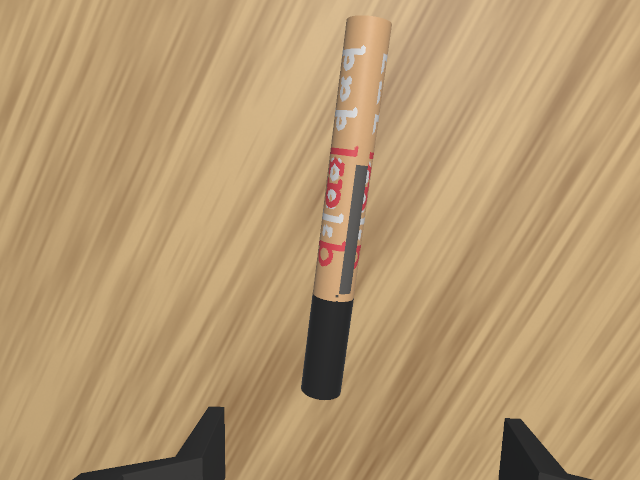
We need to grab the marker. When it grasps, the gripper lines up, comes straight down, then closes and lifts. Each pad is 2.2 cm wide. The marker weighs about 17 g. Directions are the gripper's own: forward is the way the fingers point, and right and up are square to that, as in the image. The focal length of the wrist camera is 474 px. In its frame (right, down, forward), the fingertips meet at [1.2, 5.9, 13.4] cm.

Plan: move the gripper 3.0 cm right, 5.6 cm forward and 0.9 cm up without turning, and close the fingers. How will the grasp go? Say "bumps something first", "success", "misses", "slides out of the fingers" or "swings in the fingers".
bumps something first

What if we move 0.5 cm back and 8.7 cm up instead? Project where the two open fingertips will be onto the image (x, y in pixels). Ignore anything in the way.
[216, 129] and [541, 137]

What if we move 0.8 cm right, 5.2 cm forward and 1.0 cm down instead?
[274, 387] and [473, 394]
